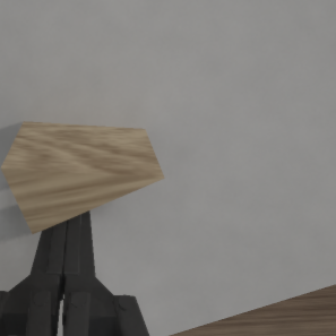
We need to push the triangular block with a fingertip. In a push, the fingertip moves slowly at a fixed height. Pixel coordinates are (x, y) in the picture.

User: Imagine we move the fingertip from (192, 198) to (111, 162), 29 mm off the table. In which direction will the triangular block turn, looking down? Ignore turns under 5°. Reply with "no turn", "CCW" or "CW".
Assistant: CCW
